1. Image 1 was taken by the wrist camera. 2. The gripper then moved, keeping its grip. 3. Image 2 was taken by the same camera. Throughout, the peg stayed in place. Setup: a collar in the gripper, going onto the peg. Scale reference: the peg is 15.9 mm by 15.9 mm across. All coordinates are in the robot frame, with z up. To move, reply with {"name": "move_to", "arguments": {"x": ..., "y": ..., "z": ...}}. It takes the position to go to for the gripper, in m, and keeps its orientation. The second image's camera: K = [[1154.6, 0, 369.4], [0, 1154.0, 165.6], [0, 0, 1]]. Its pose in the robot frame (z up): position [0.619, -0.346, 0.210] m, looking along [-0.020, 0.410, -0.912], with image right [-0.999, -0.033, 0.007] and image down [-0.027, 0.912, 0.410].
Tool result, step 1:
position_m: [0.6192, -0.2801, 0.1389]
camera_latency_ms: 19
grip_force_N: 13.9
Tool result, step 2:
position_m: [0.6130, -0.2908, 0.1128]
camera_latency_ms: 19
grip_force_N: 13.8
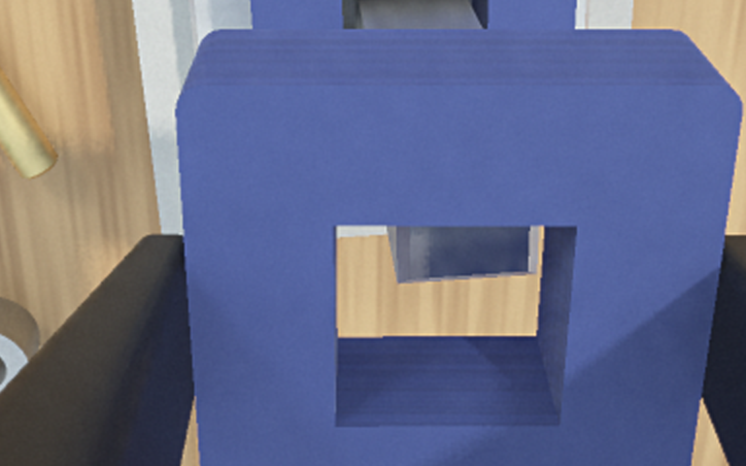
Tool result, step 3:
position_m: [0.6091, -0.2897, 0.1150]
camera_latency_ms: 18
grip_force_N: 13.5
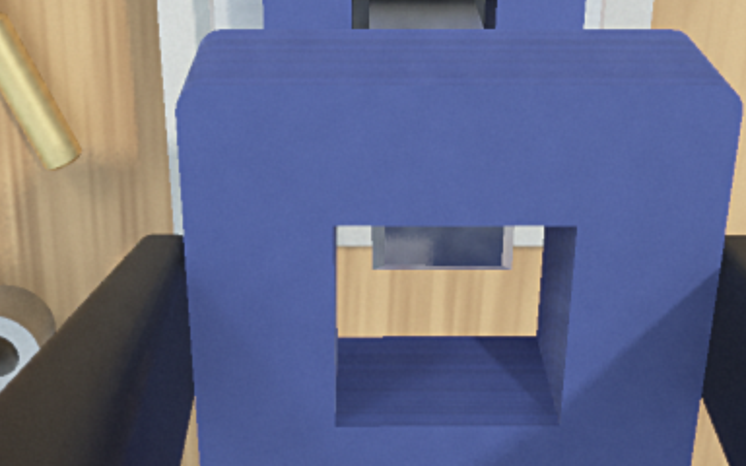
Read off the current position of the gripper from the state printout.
[0.6091, -0.2897, 0.1150]
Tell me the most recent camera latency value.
18 ms
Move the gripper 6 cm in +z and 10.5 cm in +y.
{"name": "move_to", "arguments": {"x": 0.6091, "y": -0.1847, "z": 0.1750}}
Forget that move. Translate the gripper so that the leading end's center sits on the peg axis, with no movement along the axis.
{"name": "move_to", "arguments": {"x": 0.6079, "y": -0.2893, "z": 0.1150}}
